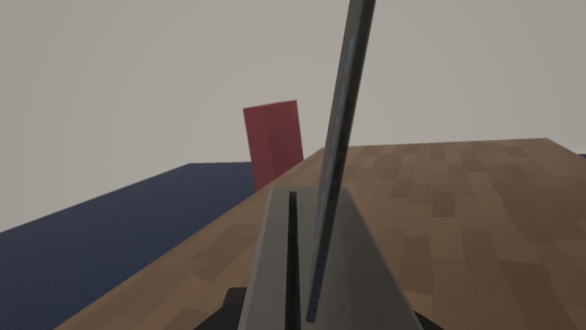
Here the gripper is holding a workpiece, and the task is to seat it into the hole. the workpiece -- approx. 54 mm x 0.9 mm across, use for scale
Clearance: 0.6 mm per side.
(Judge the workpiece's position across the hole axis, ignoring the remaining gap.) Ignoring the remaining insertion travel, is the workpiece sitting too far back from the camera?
No.
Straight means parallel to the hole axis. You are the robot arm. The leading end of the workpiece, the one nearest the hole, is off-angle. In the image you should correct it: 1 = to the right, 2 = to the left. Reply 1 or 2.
1
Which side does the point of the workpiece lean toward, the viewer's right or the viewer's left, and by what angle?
The viewer's left, 8°
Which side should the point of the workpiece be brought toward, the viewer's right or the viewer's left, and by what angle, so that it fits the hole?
The viewer's right, 8°
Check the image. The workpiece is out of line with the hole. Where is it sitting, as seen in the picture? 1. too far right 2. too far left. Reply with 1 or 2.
1
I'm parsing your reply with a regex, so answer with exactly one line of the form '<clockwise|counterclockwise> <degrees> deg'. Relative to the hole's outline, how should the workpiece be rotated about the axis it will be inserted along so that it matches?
counterclockwise 7 deg
